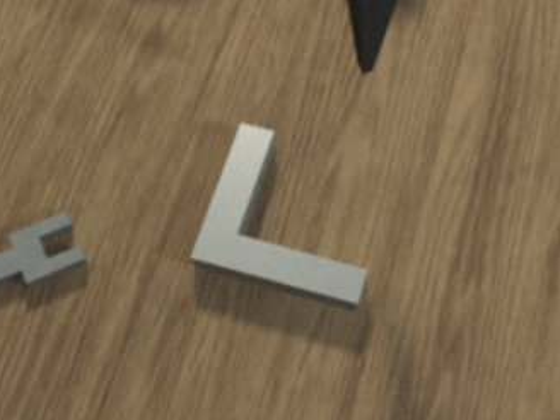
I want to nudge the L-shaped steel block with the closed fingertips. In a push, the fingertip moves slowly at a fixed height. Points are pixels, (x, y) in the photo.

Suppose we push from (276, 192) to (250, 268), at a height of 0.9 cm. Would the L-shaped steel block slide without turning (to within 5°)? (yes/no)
yes
